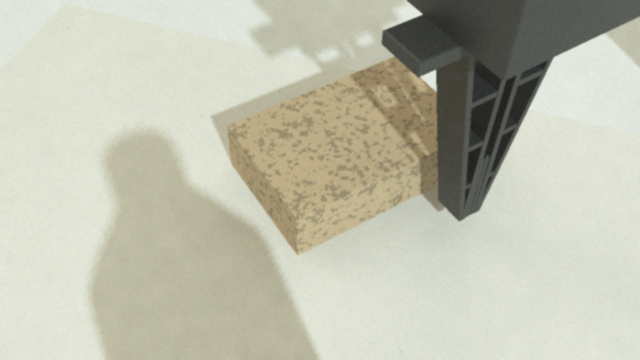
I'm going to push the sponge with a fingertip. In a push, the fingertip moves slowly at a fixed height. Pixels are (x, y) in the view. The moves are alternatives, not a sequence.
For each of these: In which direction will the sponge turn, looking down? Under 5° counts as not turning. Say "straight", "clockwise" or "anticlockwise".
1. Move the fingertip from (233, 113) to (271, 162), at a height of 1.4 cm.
anticlockwise
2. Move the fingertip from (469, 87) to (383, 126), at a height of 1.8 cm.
straight
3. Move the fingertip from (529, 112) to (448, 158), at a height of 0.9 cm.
clockwise
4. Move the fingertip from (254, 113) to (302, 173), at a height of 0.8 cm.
anticlockwise
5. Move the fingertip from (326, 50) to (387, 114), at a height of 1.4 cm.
clockwise
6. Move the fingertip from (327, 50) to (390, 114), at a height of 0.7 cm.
clockwise
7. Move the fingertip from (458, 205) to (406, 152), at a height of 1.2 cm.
anticlockwise
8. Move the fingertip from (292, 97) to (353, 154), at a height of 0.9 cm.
straight
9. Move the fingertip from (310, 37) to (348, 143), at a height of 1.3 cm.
straight
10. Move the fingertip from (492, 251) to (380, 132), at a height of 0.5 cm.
anticlockwise
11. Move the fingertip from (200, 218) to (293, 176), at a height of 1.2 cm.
straight
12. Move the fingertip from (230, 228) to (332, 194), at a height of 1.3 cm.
anticlockwise
